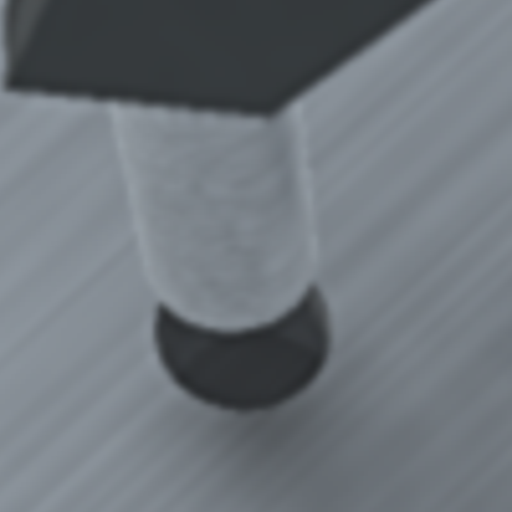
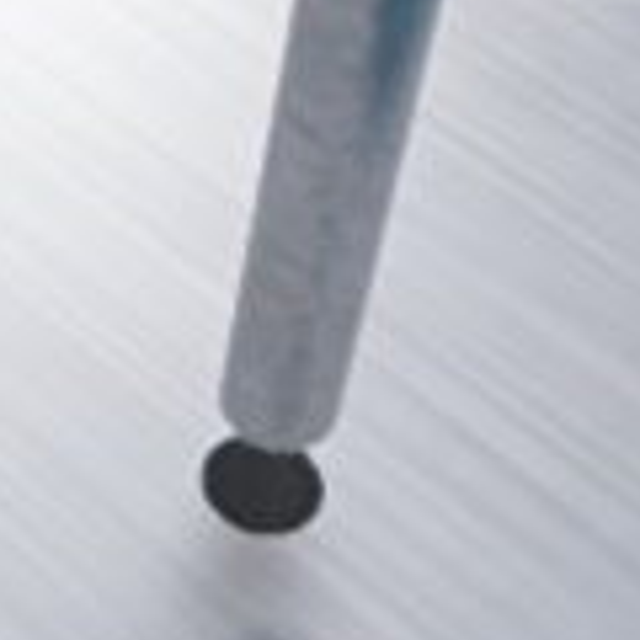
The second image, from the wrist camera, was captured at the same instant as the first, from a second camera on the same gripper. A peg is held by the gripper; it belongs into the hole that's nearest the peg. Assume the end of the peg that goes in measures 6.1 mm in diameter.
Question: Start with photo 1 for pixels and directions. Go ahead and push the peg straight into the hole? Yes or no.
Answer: Yes. It's lined up and straight, so slide it straight in.
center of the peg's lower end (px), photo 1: (230, 255)
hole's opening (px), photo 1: (242, 330)
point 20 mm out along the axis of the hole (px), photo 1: (200, 94)
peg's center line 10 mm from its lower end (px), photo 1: (210, 135)
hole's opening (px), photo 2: (261, 483)
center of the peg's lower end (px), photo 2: (278, 405)
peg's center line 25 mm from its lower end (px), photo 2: (351, 70)
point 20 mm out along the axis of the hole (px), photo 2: (316, 244)
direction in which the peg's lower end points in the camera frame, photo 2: [0.02, 0.70, 0.72]
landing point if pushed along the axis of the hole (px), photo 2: (260, 484)
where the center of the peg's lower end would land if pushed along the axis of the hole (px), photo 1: (243, 332)
